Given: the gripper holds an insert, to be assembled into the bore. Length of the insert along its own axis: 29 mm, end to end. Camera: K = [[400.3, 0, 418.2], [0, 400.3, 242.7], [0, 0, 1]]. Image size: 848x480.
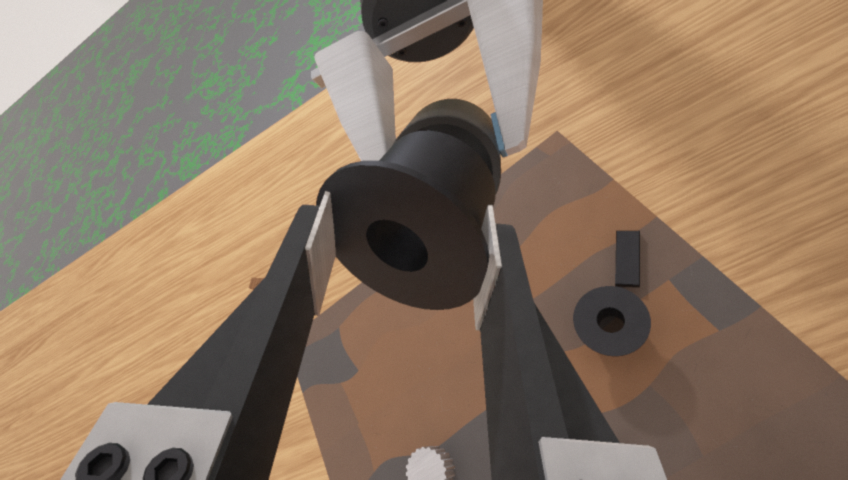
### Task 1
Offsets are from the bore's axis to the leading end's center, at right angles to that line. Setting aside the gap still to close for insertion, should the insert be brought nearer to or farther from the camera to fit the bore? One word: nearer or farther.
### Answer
farther
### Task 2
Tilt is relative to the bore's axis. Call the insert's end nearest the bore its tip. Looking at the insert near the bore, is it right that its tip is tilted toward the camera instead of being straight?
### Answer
Yes
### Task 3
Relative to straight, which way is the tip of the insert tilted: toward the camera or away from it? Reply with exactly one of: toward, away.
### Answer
toward
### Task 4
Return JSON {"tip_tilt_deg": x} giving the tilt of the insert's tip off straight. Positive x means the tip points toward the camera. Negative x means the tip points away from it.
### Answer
{"tip_tilt_deg": 18.8}
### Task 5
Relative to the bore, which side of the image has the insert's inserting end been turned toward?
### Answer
Right
